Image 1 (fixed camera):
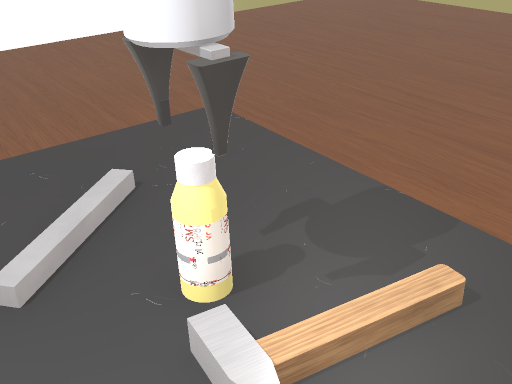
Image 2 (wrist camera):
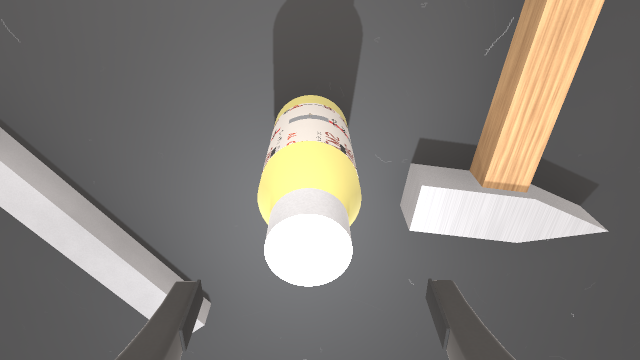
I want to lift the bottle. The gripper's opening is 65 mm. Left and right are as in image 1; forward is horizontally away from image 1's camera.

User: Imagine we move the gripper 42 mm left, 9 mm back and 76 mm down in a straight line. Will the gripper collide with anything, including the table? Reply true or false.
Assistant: false
